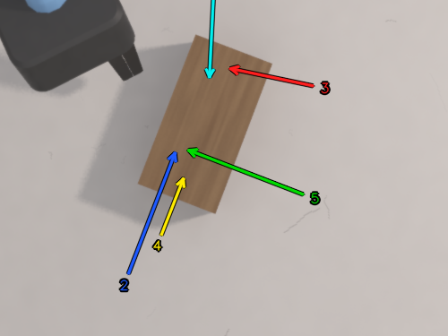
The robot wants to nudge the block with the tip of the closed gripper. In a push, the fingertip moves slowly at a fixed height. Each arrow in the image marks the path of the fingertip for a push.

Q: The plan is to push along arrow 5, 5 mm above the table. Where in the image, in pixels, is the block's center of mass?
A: (205, 124)

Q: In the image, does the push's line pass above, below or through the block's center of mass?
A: Below it

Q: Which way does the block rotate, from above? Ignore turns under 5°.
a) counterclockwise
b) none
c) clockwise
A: c
